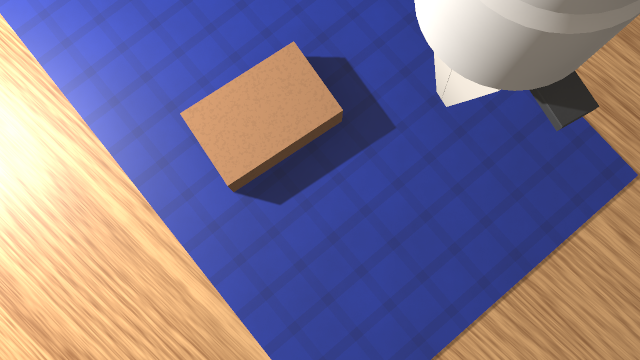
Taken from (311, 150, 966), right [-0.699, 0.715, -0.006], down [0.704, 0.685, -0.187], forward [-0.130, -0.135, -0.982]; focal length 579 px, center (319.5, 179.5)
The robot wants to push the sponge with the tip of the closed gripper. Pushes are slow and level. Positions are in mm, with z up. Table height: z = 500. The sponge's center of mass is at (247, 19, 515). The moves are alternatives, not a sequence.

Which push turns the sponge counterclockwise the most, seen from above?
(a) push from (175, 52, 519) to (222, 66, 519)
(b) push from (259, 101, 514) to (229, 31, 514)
(b)

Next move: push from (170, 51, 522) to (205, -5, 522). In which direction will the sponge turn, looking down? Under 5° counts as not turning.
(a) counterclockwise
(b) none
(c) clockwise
a

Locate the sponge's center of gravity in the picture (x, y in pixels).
(263, 117)

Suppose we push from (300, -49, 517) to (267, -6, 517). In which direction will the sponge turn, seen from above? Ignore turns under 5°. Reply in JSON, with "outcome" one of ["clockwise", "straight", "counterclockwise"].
{"outcome": "counterclockwise"}

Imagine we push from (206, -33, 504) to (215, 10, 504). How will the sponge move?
It slides, and turns clockwise by about 20° (seen from above).

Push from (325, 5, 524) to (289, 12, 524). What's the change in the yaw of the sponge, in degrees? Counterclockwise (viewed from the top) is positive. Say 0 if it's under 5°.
0

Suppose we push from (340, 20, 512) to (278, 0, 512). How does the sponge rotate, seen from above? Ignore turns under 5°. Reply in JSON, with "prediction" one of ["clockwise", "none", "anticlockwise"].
{"prediction": "clockwise"}

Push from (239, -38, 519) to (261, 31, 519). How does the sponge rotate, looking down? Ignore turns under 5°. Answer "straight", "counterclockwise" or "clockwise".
counterclockwise

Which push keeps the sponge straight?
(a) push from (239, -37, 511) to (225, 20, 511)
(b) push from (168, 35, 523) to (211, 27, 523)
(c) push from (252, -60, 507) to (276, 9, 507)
(b)

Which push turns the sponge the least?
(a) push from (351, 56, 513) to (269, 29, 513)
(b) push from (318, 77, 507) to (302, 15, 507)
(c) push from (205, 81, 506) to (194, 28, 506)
(a)
